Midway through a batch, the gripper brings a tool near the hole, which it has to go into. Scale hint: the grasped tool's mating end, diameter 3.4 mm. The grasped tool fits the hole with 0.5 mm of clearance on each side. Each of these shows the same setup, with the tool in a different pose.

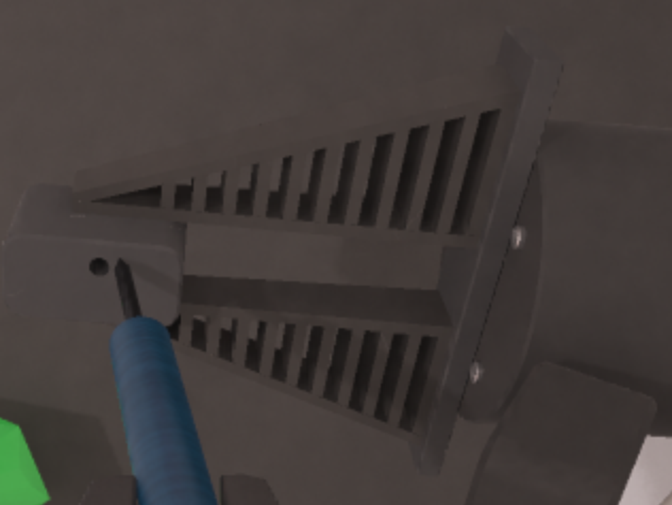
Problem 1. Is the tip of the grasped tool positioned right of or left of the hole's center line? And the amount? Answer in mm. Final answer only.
4 mm right

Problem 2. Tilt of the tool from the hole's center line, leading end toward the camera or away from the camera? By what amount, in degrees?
3° away

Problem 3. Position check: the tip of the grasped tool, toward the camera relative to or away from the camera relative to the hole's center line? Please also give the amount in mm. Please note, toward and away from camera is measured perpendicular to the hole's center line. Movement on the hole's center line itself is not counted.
3 mm toward

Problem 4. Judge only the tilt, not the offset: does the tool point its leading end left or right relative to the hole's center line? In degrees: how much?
11° left

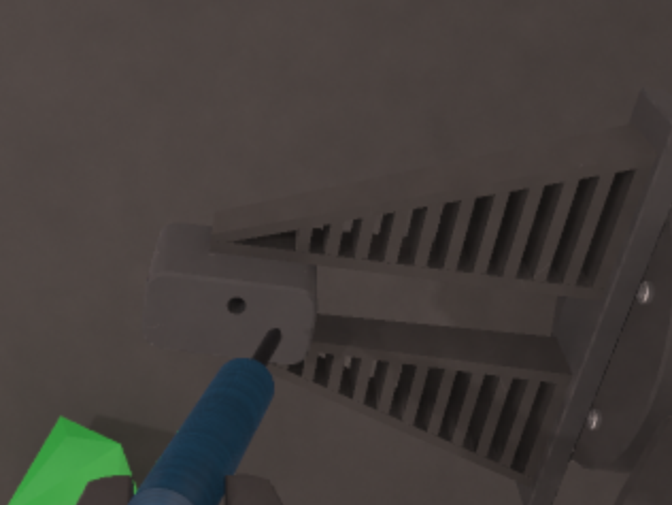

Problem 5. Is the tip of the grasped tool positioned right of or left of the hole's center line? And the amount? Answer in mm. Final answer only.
10 mm right

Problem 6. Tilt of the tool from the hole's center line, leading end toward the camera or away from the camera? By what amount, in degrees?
11° away

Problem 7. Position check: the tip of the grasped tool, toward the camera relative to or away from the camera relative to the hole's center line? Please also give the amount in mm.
0 mm

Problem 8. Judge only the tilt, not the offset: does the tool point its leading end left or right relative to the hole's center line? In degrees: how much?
10° right

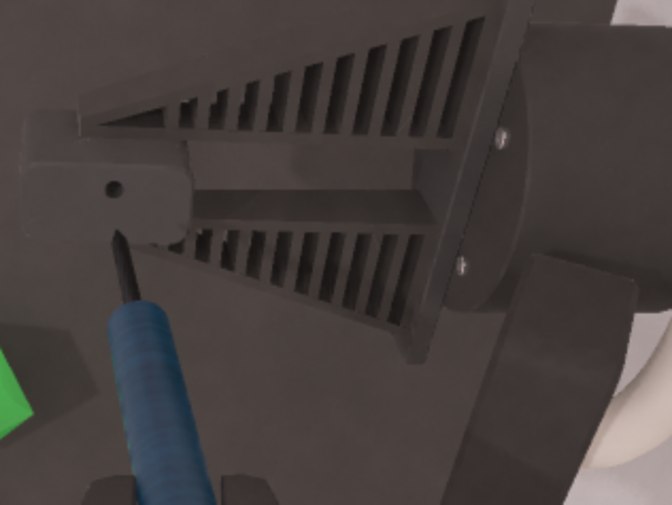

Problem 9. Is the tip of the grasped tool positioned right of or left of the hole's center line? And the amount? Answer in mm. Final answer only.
0 mm

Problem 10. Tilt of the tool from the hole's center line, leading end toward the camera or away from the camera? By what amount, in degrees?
1° away

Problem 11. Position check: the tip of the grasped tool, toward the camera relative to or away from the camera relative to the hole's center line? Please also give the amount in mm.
1 mm toward

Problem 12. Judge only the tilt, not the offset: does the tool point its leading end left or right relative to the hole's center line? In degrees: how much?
4° left

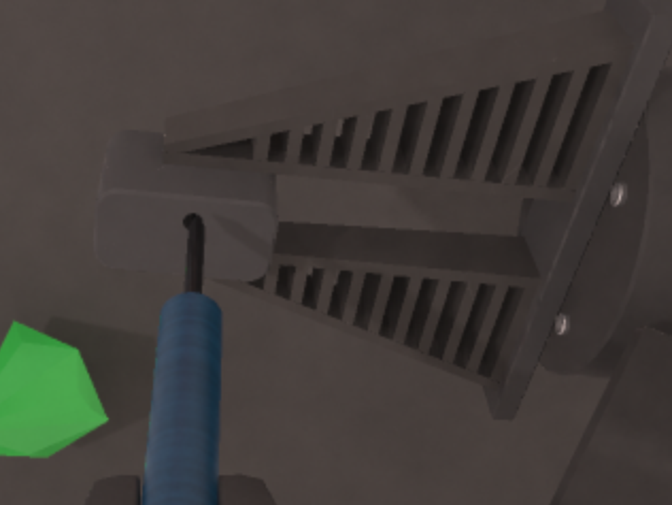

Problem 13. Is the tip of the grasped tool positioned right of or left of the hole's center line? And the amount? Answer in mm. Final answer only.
1 mm right

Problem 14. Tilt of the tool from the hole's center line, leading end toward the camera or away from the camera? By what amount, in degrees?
0°

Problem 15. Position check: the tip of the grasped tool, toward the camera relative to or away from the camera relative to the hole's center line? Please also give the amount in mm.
4 mm toward

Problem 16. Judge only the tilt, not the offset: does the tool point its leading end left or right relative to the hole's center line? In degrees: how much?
0°

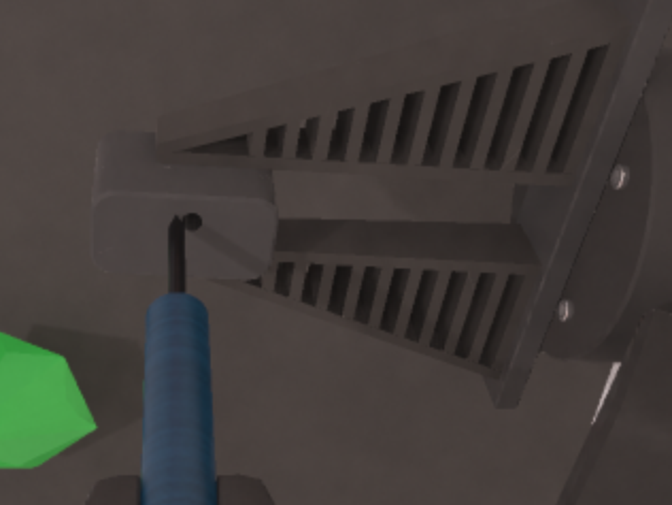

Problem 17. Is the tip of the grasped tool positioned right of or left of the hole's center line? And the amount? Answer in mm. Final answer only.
3 mm left

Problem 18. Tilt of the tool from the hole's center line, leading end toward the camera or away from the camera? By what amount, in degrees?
0°

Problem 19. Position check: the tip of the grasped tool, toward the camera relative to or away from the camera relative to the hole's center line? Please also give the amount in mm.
2 mm toward

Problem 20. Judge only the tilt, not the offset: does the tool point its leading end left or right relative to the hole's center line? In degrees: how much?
0°

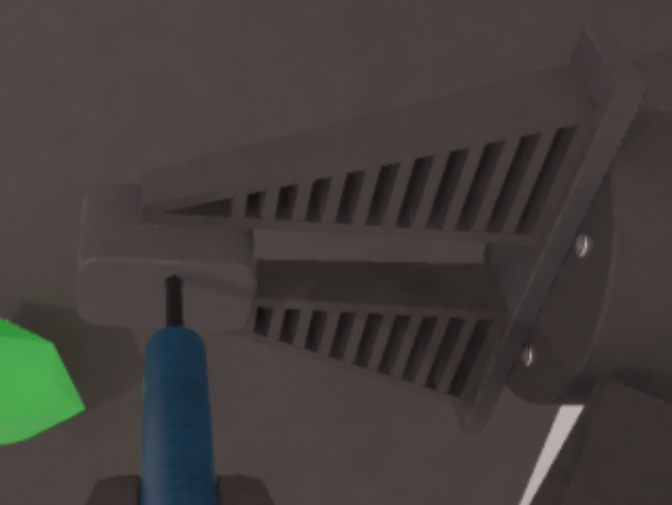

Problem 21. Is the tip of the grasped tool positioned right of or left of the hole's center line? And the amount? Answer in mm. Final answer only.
0 mm

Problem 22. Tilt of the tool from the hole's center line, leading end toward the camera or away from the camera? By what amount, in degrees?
17° away

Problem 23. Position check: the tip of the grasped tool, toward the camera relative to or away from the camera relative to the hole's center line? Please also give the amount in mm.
3 mm toward

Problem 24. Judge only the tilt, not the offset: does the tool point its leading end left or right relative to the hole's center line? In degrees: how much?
0°

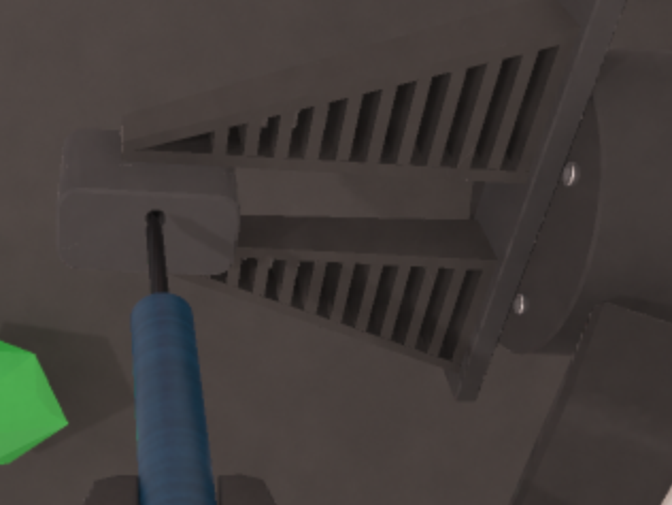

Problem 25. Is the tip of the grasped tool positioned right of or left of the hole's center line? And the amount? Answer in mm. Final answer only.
1 mm left

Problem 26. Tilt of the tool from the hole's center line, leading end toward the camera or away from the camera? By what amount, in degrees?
0°

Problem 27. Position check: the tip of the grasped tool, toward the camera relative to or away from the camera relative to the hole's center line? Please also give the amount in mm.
3 mm toward

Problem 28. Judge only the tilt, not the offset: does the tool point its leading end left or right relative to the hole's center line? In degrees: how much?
2° left

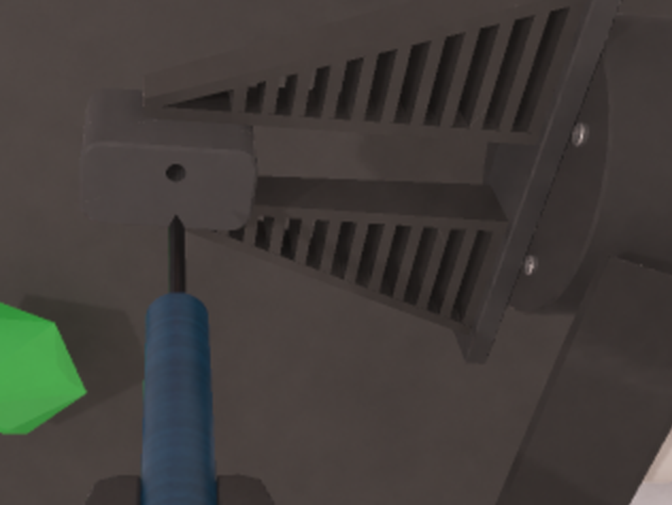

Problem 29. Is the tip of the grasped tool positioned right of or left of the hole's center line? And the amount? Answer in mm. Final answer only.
0 mm

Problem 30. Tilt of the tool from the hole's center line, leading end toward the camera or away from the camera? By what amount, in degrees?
0°

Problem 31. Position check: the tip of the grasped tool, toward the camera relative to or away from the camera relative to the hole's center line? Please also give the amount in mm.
0 mm

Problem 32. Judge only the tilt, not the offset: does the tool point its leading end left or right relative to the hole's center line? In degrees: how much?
0°
